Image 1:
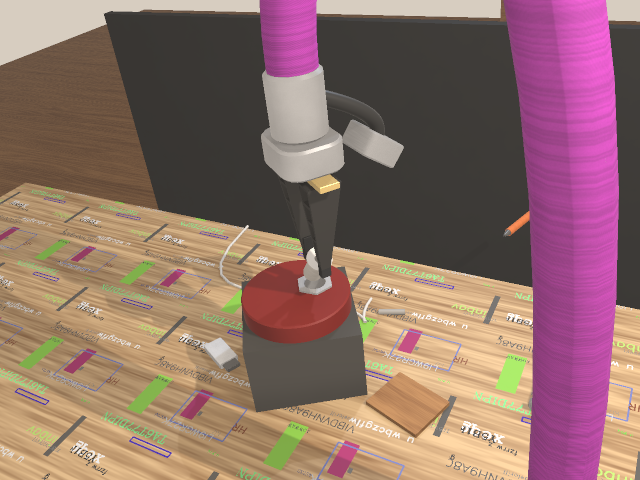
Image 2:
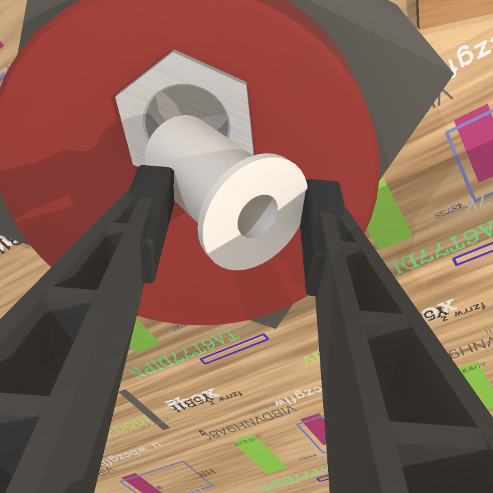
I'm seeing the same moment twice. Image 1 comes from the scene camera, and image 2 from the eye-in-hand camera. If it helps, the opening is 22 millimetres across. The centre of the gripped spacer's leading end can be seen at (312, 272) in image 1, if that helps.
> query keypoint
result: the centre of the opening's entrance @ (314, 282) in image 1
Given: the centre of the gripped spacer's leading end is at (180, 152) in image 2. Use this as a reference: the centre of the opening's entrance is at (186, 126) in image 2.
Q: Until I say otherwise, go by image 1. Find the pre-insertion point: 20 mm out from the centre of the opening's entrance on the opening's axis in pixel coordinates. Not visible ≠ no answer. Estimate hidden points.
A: (312, 266)

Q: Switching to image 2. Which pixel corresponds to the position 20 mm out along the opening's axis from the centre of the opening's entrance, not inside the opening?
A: (176, 163)

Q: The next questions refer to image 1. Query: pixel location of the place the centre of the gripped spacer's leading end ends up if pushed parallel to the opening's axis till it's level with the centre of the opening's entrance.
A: (313, 282)

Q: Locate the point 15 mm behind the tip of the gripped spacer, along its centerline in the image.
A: (315, 266)

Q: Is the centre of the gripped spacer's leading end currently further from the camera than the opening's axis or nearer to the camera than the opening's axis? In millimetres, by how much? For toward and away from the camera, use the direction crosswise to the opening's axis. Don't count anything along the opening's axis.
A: 0 mm

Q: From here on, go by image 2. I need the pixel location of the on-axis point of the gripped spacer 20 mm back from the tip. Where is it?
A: (222, 187)

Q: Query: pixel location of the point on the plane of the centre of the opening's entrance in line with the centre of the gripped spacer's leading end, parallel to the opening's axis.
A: (186, 130)

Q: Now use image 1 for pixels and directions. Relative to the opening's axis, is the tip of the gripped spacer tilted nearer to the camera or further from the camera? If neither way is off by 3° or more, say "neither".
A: Further

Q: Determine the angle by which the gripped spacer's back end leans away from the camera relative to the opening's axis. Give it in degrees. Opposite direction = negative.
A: -31.8

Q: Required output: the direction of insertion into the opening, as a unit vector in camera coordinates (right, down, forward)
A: [0.10, 0.83, 0.54]

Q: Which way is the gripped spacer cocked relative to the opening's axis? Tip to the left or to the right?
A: Left

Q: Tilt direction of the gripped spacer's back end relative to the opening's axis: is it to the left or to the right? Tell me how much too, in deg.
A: 14.8° right

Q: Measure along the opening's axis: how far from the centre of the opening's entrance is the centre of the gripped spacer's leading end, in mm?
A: 13 mm
